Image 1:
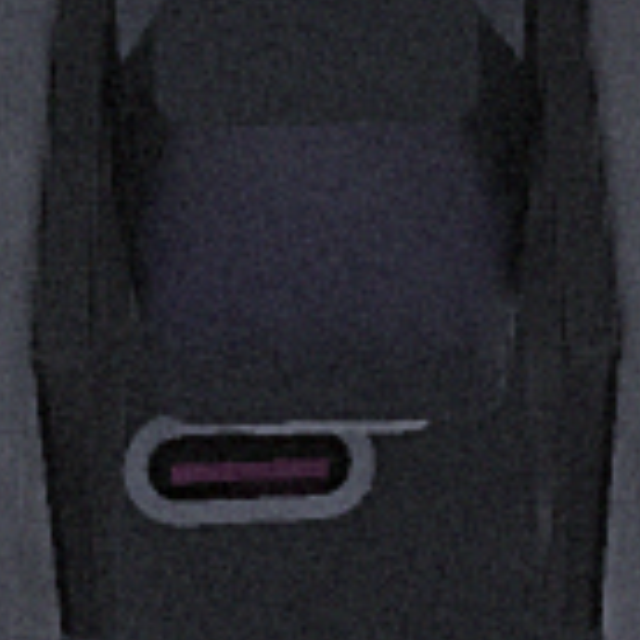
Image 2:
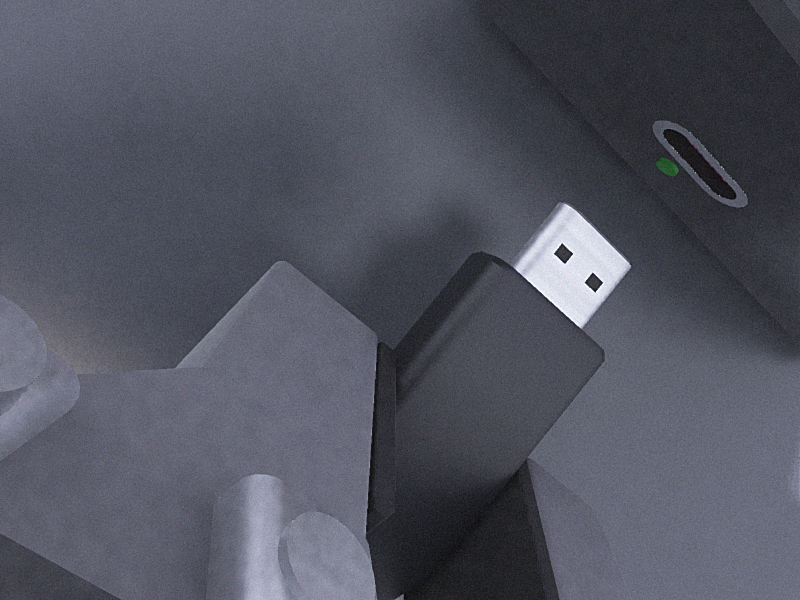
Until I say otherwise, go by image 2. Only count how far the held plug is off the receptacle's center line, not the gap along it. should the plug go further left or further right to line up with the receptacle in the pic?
further right
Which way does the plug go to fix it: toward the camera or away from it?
Away from the camera, 2 mm.
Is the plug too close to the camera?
Yes.
